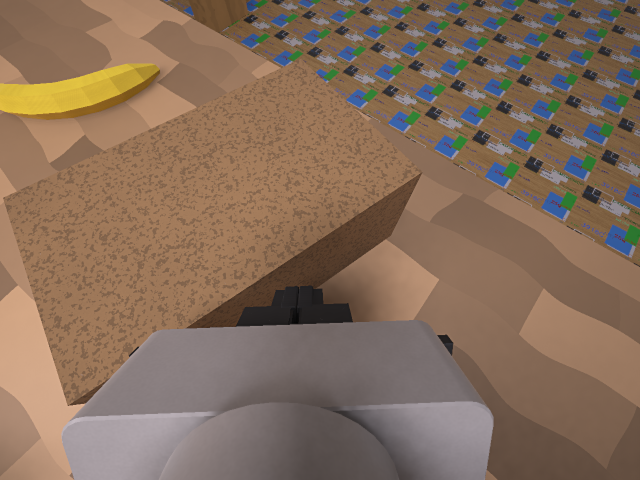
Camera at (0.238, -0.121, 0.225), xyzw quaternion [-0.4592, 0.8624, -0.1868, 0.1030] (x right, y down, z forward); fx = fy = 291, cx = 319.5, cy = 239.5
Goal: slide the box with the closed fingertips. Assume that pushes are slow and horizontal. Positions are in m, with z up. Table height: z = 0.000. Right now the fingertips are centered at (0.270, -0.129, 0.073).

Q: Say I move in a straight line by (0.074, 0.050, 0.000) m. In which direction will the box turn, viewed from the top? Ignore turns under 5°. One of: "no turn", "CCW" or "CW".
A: CW

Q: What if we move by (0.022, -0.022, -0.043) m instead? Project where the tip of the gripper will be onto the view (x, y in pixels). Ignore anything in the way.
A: (314, 277)

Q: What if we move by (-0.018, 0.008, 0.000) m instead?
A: (306, 347)

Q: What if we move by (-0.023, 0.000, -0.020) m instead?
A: (324, 350)

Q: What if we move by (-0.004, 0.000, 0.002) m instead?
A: (304, 315)

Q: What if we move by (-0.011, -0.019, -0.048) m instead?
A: (337, 321)

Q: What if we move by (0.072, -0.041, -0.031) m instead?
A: (297, 203)

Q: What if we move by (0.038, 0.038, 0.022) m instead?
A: (185, 277)
